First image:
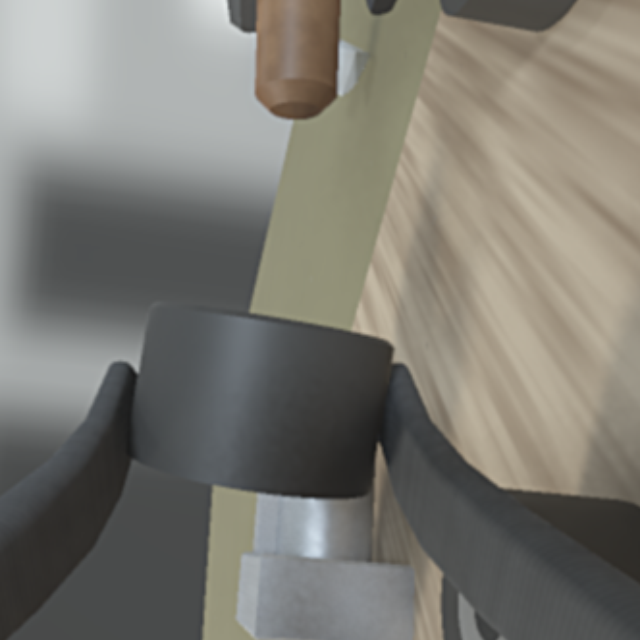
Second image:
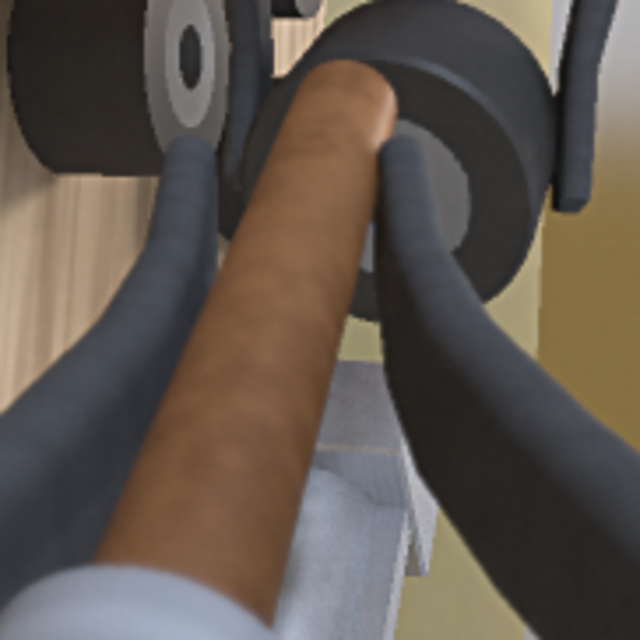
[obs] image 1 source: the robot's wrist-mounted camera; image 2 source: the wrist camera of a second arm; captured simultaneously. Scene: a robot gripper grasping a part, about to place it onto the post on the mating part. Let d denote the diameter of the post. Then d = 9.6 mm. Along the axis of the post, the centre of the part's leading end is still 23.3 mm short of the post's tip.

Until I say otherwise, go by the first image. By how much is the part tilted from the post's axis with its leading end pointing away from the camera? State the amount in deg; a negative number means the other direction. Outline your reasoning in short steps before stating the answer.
If it were straight, the part would be seen about 87° from end-on
It's seen about 87° from end-on
Its tail end leans 87 - 87 = 0°
Final answer: 0
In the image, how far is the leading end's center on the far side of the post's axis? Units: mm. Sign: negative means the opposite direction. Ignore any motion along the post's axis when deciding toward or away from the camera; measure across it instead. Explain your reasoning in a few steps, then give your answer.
The first image: leading end at (272, 323), post at (295, 111)
The second image: leading end at (382, 198), post at (348, 100)
Let g be the gap along the axis, d the offset away from the first image's camera, and s the offset to the right in the first image
s ≈ -2.0 mm
In the first image it looks 29.5 mm out along the axis: 0.94 g + 0.34 d = 29.5
In the second image it looks -9.6 mm out along the axis: 0.42 g - 0.88 d - 0.23 s = -9.6
Solving: g = 23.2 mm, d = 22.5 mm
Final answer: 22.5
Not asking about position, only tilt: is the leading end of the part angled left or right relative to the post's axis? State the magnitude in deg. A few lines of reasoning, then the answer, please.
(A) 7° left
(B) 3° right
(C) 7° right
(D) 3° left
Leading end at (272, 323)
20 mm back along its center line: (250, 456)
If it were straight, that would be at (267, 457)
The difference has a component of 17.6 px left
At about 6.7 px/mm, that's 17.6 / 6.7 = 2.6 mm
Its tail end leans asin(2.6 / 20) = 7° that way, so its leading end points right
Final answer: C
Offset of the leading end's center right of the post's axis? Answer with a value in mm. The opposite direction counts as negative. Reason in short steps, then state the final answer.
Leading end at (272, 323), post at (295, 111)
Gap along the axis ≈ 23.3 mm
Pushed straight on, it lands at (277, 165)
Its miss has a component of 15.4 px left
Scale that way ≈ 7.59 px/mm
Offset = 15.4 / 7.59 = 2.0 mm
Final answer: -2.0
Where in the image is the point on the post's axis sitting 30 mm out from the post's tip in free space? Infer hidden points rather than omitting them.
(286, 371)
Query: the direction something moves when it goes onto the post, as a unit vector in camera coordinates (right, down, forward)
[0.03, -1.00, -0.02]
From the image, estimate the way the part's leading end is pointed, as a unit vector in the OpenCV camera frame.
[0.16, -0.99, -0.02]
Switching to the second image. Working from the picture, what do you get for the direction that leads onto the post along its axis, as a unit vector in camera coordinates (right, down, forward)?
[-0.17, 0.42, -0.89]
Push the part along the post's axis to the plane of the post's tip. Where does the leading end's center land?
(357, 304)
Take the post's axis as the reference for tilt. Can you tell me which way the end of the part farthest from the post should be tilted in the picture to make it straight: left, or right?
Left
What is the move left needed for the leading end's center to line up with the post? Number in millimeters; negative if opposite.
6.3
